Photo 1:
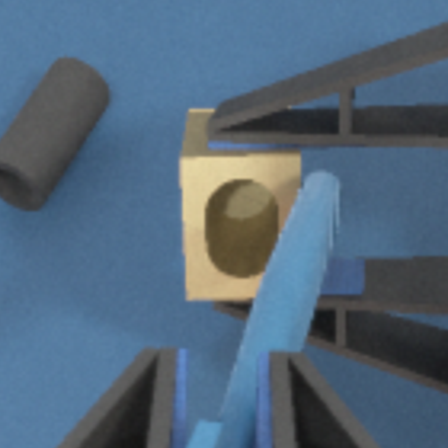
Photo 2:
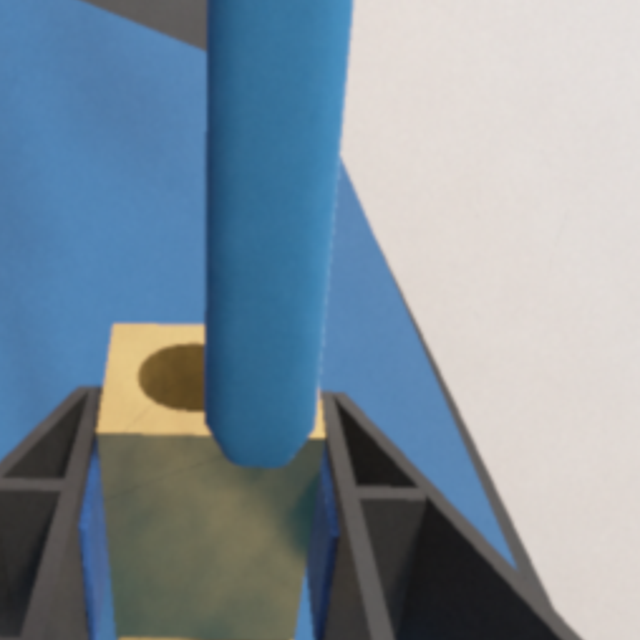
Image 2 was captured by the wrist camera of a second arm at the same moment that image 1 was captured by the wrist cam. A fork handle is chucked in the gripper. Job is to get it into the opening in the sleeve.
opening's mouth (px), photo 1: (242, 229)
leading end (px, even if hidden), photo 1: (323, 198)
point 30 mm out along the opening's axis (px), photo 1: (243, 292)
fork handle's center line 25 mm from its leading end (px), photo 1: (305, 248)
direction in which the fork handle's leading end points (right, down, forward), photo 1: [0.18, -0.49, 0.85]
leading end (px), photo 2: (258, 456)
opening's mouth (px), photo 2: (211, 376)
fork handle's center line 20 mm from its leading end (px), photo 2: (267, 263)
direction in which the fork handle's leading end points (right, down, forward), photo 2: [0.00, 0.82, 0.57]
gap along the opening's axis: 0.000 m
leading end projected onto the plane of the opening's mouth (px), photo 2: (257, 459)
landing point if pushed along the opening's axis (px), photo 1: (322, 198)
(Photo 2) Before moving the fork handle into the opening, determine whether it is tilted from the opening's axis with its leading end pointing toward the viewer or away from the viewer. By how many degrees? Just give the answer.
10 degrees toward
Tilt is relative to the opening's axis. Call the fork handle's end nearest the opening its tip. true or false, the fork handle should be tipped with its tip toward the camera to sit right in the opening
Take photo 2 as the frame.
false
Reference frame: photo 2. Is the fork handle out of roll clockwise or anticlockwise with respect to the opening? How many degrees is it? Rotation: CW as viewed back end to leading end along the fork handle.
3 degrees clockwise
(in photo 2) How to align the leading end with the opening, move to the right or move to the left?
left
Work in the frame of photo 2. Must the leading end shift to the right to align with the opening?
no
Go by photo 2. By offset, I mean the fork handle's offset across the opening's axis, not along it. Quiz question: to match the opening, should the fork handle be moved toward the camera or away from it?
Away from it
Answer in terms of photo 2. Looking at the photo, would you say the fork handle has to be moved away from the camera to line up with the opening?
Yes
